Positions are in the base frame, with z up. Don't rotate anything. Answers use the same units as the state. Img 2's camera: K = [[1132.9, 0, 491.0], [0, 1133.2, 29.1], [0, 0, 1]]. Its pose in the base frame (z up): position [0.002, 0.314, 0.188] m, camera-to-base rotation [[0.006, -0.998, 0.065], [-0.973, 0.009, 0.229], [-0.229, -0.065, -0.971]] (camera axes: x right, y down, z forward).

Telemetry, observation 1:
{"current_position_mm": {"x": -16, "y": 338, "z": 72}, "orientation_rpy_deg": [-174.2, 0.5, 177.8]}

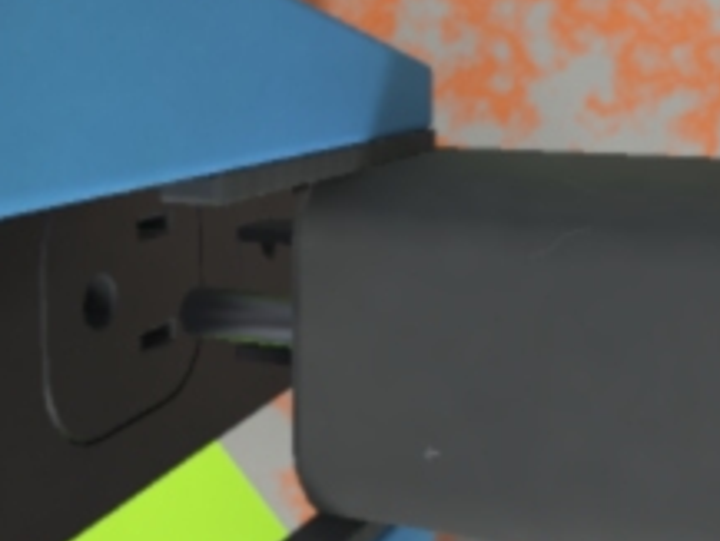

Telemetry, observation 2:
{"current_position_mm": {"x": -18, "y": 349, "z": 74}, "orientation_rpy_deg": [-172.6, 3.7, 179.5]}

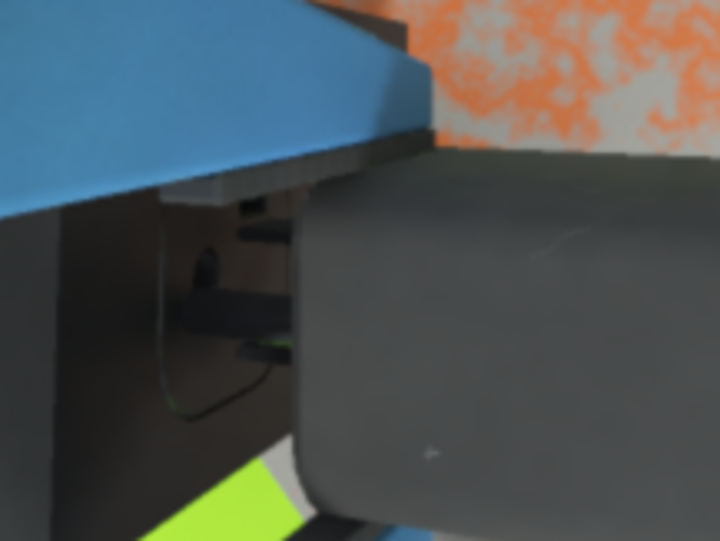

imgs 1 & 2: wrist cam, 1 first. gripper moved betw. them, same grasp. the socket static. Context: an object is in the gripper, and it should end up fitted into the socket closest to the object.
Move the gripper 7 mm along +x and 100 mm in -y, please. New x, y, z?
{"x": -11, "y": 249, "z": 74}
